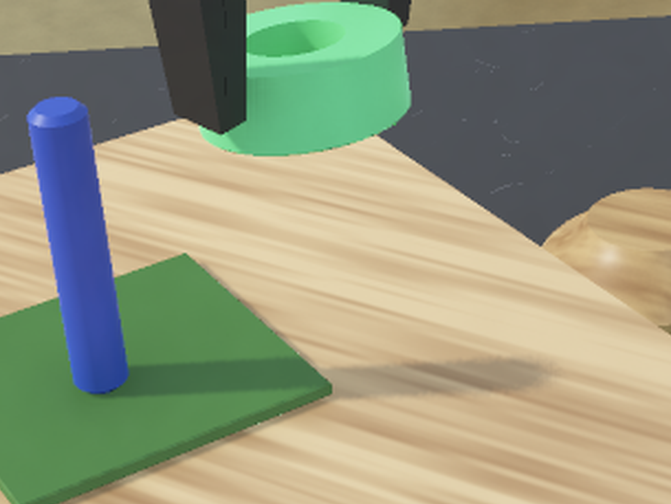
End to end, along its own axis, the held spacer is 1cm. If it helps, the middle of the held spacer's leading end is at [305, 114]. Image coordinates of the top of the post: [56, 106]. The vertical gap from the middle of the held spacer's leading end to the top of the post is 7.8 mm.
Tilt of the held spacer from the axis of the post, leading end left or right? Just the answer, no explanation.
Right
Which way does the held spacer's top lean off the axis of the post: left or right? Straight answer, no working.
Left
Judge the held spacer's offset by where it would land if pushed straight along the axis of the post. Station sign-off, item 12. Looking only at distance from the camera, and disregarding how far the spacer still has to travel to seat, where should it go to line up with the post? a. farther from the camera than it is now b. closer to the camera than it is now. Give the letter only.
a
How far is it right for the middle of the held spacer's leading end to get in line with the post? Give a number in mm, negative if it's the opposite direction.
-31.6
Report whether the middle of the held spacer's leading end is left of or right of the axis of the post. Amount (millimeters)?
Right, 31.6 mm
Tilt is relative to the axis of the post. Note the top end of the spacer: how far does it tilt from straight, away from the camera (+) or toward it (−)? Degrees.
5°
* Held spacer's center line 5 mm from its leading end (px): [299, 76]
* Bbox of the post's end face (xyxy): [34, 96, 78, 116]
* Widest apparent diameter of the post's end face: 45 px
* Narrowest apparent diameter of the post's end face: 19 px
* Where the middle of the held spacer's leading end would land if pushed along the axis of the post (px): [310, 170]
